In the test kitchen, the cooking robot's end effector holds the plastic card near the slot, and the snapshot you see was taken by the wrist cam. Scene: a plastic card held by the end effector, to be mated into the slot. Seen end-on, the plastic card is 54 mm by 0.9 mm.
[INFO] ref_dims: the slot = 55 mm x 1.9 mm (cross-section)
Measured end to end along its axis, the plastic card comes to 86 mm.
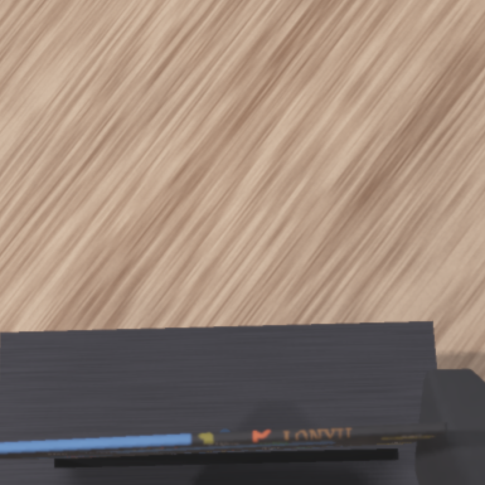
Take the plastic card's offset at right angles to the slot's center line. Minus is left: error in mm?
1.6 mm
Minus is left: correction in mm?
-1.6 mm
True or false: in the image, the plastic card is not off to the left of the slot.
True
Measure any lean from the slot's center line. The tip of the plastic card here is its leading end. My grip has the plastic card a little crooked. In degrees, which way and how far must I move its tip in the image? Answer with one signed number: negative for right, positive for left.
7°
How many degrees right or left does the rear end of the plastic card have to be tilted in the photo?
7° right.
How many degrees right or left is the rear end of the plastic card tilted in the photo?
7° left.
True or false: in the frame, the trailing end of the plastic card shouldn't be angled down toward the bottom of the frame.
True
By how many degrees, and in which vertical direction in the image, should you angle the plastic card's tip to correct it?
15° down
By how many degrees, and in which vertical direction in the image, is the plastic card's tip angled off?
15° up
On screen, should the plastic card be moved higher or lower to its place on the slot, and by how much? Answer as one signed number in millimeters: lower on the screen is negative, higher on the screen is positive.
-0.7 mm
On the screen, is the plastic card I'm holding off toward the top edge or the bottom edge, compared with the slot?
top
